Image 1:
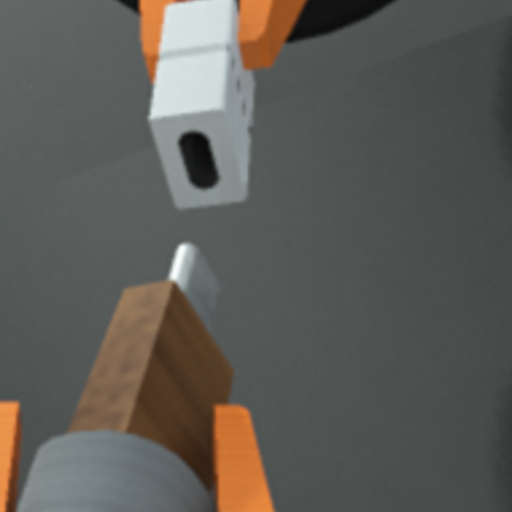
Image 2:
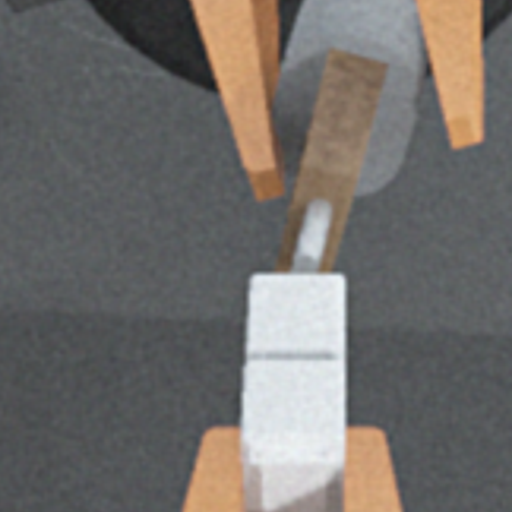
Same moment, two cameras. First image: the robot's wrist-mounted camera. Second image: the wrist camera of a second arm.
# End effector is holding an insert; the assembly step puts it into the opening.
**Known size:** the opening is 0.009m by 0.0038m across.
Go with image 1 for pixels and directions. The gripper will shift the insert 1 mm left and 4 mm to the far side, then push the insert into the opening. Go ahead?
No. That move goes the wrong way. Swing the insert's back end 7 degrees right and 2 degrees to the near side, pivoting on its tip. Turn it 13 degrees clockwise, as seen from its back end. Shift the insert 1 mm left and 4 mm to the near side. Then push it straight in.
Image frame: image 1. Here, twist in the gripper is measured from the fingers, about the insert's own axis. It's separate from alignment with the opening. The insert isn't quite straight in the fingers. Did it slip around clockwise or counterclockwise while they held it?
It slipped around counterclockwise, 28 degrees.
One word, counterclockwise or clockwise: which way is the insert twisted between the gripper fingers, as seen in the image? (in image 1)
counterclockwise
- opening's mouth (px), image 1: [198, 160]
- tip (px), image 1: [199, 267]
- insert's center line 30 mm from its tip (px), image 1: [139, 477]
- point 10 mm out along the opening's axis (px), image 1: [192, 218]
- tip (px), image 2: [301, 282]
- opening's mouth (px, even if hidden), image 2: [298, 332]
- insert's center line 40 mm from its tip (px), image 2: [349, 87]
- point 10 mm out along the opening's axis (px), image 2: [300, 271]
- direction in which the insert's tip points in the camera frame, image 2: [-0.14, 0.70, -0.70]
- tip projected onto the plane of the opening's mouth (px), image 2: [298, 365]
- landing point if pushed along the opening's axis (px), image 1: [207, 187]
